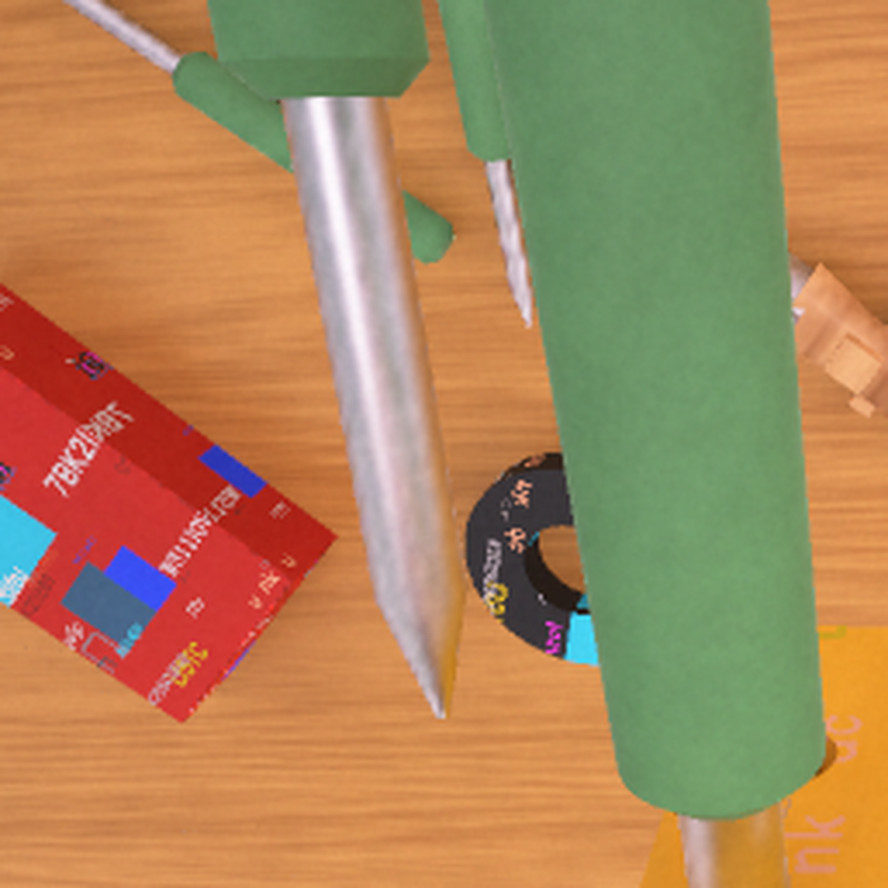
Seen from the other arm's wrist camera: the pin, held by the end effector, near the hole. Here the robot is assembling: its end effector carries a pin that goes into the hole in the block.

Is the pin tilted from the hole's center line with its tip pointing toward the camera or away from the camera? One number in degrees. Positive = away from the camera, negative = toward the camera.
-15

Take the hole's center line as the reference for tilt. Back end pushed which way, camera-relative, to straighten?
Toward the camera.
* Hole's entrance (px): (787, 754)
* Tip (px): (443, 717)
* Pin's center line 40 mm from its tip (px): (329, 75)
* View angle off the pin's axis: 72 degrees
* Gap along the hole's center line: 3.5 mm
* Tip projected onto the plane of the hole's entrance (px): (453, 758)
